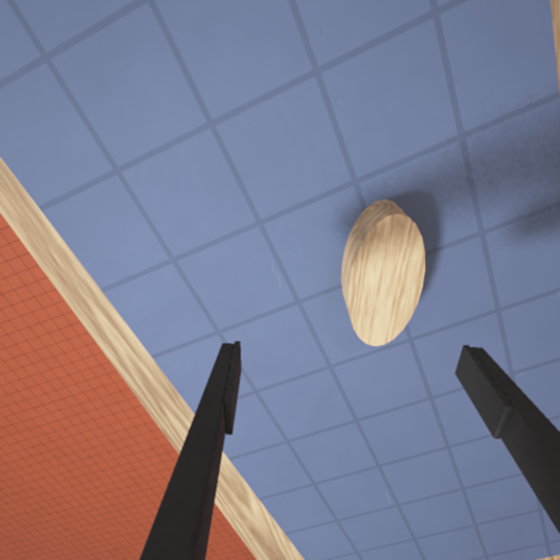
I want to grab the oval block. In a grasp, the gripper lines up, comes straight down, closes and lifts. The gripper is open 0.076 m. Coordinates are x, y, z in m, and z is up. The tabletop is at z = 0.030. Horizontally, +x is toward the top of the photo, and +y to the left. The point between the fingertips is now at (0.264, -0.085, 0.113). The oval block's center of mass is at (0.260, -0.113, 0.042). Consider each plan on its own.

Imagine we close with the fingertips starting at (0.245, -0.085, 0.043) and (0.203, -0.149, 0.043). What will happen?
A finger catches its edge, and pushes it aside.

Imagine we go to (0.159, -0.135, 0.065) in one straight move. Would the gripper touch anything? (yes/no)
no

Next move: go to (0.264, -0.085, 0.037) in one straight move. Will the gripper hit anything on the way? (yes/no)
yes

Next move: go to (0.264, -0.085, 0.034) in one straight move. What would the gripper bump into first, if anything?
The oval block

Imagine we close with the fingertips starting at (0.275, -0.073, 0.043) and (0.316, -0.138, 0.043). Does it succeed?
No

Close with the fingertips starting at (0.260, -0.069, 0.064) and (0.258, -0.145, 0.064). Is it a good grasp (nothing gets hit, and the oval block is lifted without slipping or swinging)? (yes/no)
no

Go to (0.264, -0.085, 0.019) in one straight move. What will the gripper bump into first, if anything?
The oval block

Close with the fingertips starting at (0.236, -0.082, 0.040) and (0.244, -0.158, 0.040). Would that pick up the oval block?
Yes.

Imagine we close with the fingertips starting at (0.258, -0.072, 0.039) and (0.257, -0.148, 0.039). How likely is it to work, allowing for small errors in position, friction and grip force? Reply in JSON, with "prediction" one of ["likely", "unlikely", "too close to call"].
{"prediction": "likely"}

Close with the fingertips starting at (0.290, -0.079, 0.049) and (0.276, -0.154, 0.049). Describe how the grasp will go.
It's held firmly, and lifts cleanly.

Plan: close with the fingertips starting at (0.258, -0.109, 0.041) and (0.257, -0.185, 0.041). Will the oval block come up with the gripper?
No.

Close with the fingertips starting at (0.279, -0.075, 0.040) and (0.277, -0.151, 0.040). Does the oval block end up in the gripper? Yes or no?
Yes

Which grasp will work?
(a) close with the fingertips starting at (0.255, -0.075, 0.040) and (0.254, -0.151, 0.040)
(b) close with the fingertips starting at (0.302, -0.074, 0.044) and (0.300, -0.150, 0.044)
(a)
